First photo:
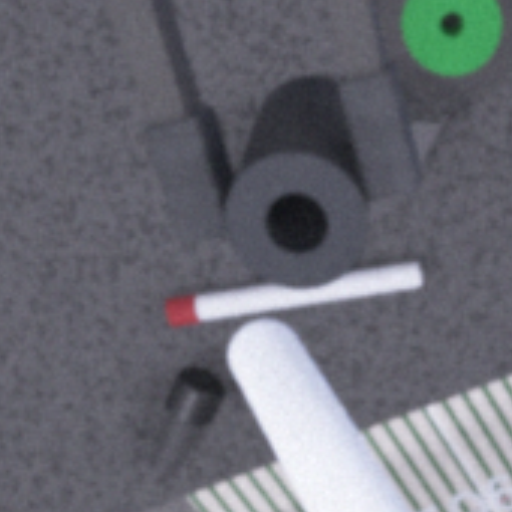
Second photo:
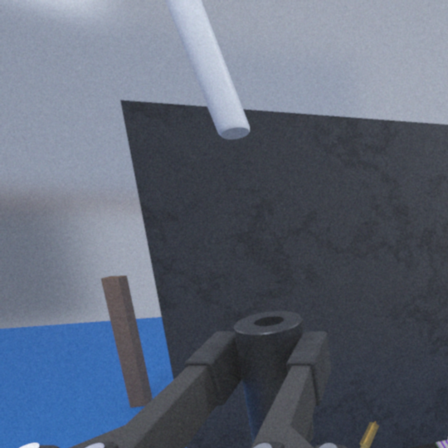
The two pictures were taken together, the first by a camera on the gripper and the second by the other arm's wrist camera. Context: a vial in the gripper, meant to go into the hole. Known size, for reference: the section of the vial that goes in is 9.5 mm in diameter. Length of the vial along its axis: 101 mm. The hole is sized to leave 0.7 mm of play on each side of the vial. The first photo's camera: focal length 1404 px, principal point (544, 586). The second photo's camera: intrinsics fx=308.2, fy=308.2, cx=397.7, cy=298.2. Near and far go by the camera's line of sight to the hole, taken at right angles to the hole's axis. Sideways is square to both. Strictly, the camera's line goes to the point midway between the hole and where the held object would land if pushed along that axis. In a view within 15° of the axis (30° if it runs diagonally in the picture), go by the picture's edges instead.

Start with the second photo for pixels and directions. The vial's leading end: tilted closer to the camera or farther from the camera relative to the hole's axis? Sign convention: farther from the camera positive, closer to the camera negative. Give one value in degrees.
-11
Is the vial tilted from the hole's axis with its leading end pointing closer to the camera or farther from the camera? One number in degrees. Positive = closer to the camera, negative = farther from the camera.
11
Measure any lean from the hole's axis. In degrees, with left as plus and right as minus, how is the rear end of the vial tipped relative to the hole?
+14°
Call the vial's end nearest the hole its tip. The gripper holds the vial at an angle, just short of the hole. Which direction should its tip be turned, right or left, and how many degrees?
Left, 14 degrees
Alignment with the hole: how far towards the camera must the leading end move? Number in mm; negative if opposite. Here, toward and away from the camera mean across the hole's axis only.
-3.1
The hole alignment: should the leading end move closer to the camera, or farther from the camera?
farther
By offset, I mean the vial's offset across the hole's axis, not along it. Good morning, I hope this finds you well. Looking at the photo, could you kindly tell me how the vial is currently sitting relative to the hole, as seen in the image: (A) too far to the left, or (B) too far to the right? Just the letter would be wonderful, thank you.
A
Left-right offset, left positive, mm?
2.9 mm
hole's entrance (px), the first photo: (296, 223)
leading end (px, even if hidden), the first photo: (263, 350)
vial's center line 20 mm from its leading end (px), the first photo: (299, 412)
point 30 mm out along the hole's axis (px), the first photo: (283, 286)
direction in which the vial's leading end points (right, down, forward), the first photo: [-0.38, -0.51, 0.77]
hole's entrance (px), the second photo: (269, 321)
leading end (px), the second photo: (235, 133)
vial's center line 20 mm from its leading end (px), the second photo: (208, 64)
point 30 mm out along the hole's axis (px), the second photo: (259, 243)
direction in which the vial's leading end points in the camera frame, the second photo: [0.30, 0.93, 0.21]
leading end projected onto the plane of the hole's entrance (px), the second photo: (261, 324)
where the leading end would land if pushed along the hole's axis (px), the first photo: (297, 200)
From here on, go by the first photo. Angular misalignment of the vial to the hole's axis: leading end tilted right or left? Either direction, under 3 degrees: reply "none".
left
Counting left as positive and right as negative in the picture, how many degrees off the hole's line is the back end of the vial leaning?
-17°
